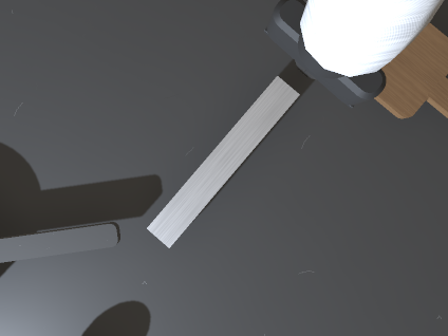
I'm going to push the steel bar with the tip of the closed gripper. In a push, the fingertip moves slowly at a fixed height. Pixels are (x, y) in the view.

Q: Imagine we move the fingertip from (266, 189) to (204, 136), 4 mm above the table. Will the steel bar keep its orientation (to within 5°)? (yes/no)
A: no
